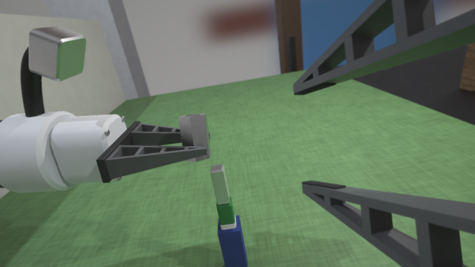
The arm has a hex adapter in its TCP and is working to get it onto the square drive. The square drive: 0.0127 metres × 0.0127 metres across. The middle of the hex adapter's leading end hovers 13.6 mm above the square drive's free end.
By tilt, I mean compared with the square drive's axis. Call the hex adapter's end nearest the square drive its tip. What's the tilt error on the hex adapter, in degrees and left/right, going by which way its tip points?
5° left

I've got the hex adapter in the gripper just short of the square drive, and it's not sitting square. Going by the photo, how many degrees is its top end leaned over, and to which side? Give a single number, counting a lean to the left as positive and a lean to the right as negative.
-5°

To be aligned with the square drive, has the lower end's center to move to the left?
no

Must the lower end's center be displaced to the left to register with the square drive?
no

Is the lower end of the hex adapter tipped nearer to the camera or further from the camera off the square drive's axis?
nearer

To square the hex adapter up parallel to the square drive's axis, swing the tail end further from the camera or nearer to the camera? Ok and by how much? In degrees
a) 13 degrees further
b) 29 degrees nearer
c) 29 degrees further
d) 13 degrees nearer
d

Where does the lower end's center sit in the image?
(198, 157)

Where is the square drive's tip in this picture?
(216, 167)

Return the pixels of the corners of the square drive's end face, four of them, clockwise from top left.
(211, 165), (222, 164), (222, 169), (211, 171)

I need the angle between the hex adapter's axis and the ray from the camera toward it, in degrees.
77

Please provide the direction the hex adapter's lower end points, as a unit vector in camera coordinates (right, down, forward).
[0.10, 0.98, 0.15]

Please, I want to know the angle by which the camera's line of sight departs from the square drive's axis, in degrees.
60

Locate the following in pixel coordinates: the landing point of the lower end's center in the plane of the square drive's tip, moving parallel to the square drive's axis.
(201, 170)

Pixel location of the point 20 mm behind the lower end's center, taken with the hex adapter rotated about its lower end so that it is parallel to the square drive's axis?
(193, 139)
